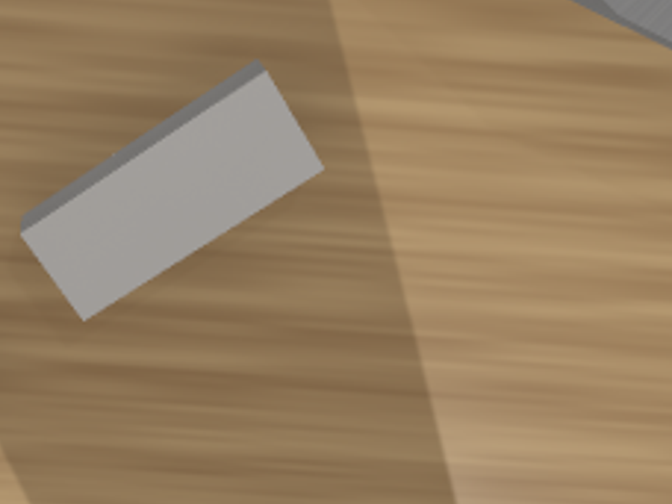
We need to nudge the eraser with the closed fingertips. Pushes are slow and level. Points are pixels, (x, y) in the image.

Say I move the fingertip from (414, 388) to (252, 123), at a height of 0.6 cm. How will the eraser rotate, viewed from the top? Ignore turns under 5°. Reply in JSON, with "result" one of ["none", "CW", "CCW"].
{"result": "CCW"}
